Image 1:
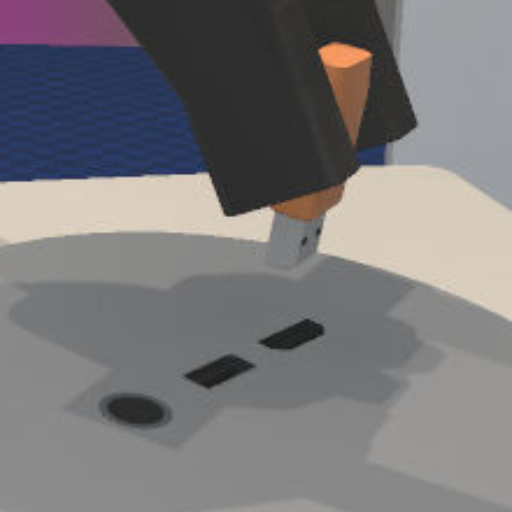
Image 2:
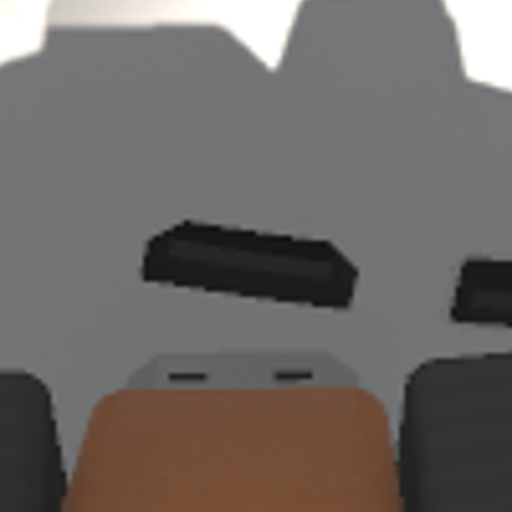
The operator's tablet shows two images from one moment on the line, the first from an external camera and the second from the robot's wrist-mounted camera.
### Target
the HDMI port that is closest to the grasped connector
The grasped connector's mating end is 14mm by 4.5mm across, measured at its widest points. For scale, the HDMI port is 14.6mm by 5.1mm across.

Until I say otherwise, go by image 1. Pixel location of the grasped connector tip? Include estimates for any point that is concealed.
(292, 256)
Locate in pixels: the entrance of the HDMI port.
(295, 335)
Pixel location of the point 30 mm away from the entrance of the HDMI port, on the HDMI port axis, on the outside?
(328, 163)
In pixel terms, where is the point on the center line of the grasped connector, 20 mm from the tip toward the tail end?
(320, 139)
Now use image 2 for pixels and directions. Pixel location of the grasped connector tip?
(243, 381)
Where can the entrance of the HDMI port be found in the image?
(251, 264)
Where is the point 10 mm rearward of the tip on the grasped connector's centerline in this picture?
(238, 450)
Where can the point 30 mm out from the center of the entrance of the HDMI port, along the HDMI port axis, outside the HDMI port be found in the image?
(264, 465)
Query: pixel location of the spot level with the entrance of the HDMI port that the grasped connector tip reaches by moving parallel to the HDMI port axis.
(240, 305)
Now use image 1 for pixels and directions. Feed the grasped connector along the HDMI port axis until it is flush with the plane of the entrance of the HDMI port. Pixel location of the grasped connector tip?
(278, 328)
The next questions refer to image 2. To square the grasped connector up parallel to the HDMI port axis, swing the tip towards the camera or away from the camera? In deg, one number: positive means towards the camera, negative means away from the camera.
2
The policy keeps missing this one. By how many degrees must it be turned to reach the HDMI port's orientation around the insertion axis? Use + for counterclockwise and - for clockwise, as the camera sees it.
-12°
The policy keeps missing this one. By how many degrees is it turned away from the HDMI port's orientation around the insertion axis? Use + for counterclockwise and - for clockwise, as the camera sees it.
12°
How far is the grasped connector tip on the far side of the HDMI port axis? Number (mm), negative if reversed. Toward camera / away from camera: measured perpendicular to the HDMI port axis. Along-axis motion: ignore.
3
